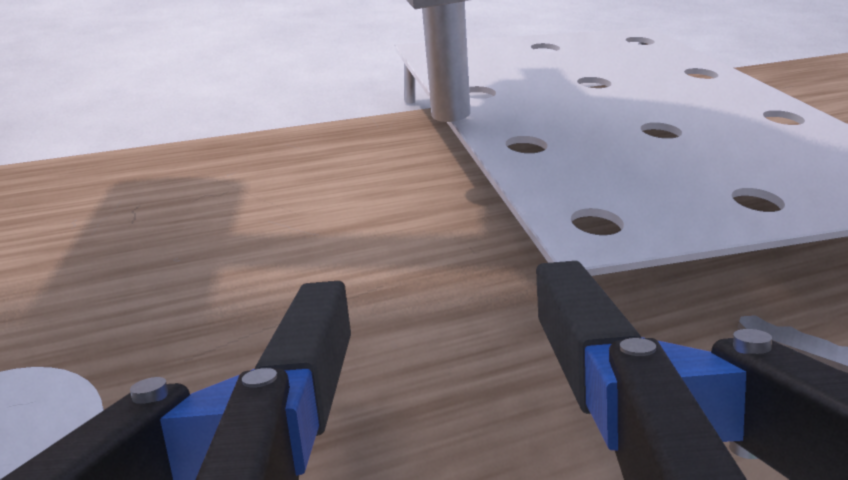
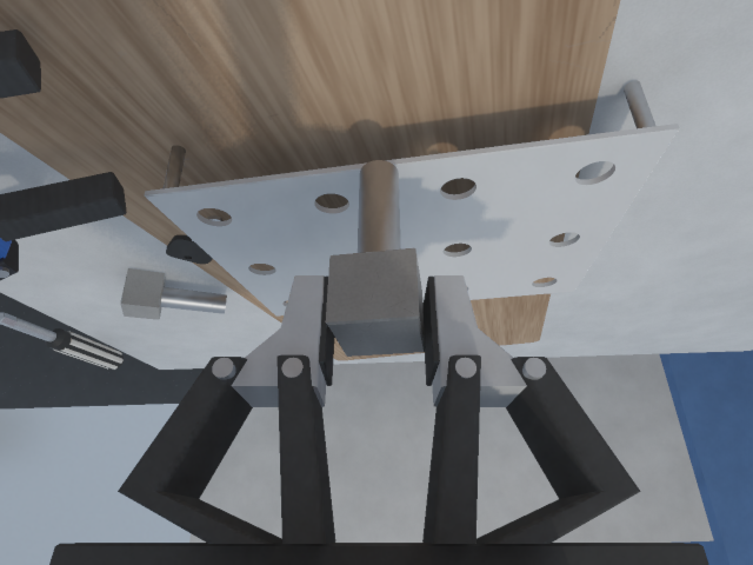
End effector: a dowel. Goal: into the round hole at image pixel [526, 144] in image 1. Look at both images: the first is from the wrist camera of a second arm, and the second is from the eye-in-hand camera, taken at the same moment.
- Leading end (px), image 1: (451, 113)
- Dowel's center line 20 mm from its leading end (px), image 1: (446, 50)
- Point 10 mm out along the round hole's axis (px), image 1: (529, 112)
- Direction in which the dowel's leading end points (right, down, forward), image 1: [0.09, 0.81, 0.58]
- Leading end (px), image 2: (379, 174)
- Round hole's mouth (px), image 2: (331, 203)
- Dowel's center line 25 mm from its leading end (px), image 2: (379, 239)
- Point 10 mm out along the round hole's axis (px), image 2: (331, 227)
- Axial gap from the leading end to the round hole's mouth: 4 mm
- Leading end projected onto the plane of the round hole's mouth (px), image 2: (378, 165)
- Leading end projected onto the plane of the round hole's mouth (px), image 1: (450, 124)
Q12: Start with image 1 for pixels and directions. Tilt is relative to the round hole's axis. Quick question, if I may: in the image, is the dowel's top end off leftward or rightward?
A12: It is off 5° leftward.
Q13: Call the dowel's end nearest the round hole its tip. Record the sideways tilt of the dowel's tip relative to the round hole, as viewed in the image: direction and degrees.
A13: Right, 5°
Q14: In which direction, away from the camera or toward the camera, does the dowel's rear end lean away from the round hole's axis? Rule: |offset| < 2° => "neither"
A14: Toward
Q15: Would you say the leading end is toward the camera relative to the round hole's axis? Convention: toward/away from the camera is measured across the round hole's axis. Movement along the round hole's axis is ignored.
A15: No
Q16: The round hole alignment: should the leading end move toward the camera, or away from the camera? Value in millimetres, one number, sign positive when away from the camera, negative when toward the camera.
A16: -12
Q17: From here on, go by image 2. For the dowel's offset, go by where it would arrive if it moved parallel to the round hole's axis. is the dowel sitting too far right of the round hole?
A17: yes
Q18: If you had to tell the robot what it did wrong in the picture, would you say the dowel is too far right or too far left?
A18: I'd say it's too far right.
